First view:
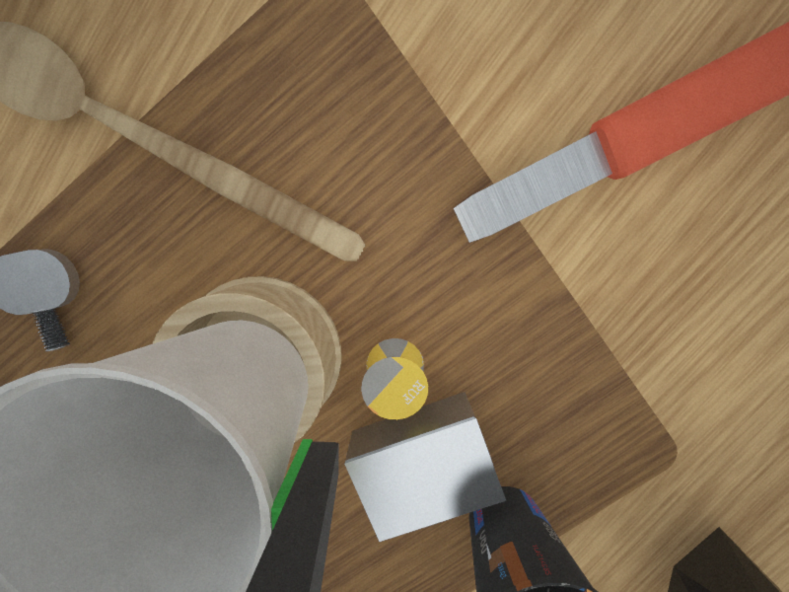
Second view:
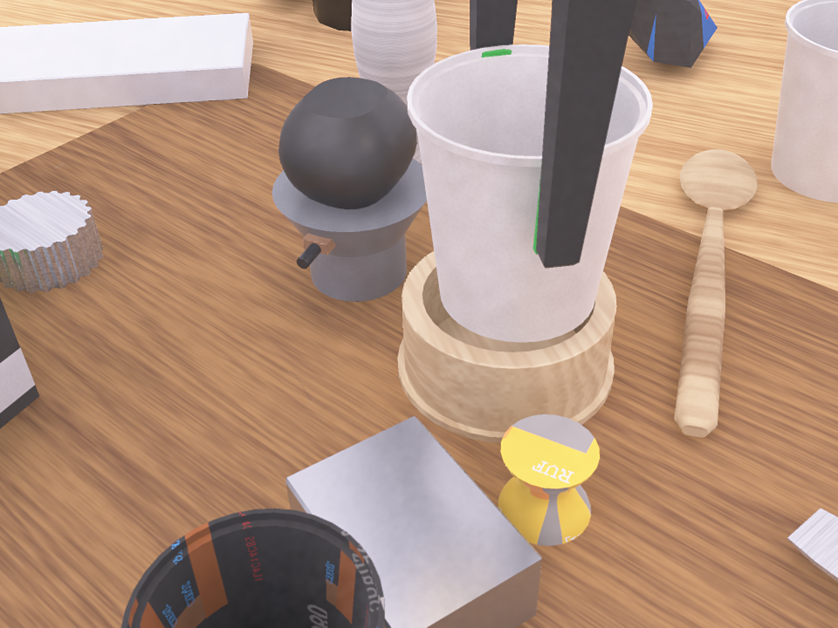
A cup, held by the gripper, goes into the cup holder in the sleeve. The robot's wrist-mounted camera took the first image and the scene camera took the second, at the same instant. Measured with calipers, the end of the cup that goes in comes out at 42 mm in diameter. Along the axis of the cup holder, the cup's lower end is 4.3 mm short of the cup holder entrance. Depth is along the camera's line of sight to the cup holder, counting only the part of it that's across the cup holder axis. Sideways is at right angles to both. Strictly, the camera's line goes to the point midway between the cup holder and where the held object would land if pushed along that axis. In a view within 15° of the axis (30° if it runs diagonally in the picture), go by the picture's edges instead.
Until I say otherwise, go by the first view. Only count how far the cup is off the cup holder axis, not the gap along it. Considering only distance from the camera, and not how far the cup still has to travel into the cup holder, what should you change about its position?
Move it farther from the camera
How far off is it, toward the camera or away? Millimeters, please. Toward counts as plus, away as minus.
+3.9 mm
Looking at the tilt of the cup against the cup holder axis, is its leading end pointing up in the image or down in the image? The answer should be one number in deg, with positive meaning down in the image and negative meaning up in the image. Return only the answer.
0.0
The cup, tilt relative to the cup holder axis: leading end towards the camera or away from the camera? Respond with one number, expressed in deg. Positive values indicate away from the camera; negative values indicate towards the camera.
0.0
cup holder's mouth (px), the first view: (235, 380)
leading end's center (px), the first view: (243, 383)
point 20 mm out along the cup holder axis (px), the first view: (205, 409)
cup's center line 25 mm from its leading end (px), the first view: (204, 423)
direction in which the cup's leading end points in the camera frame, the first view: [0.00, -0.18, 0.98]
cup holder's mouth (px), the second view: (508, 294)
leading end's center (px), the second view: (517, 291)
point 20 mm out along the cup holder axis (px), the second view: (511, 235)
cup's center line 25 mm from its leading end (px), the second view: (521, 214)
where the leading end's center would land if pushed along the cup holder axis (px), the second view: (516, 303)
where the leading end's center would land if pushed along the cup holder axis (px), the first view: (248, 377)
